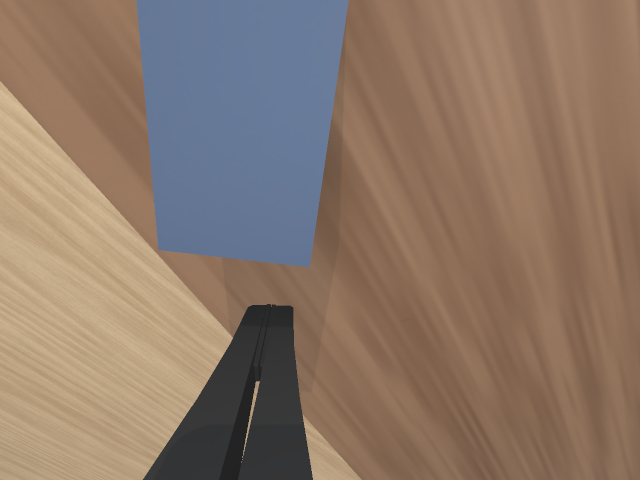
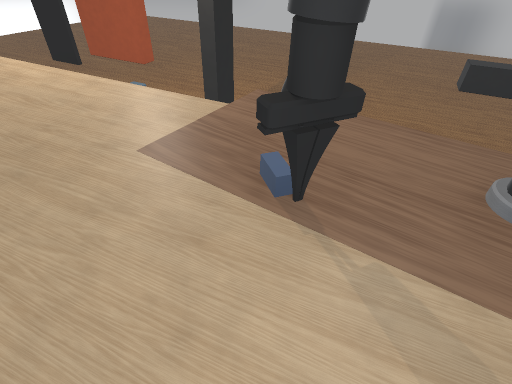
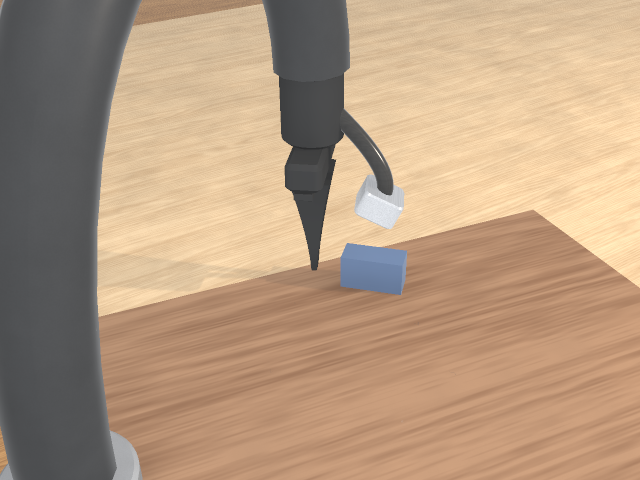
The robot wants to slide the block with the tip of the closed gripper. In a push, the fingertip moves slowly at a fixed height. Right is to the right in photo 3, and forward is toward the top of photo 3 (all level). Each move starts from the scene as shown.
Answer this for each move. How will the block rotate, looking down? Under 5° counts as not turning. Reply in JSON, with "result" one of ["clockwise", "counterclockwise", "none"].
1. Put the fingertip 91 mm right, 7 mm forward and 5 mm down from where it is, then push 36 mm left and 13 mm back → {"result": "clockwise"}
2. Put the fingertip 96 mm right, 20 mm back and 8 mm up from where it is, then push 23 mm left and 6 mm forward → {"result": "none"}
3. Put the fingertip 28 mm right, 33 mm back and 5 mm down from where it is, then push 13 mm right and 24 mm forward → {"result": "clockwise"}
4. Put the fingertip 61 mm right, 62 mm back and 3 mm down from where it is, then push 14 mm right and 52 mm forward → {"result": "counterclockwise"}
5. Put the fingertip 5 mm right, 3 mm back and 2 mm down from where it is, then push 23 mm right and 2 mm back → {"result": "none"}
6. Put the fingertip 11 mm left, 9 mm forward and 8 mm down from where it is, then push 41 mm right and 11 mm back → {"result": "none"}
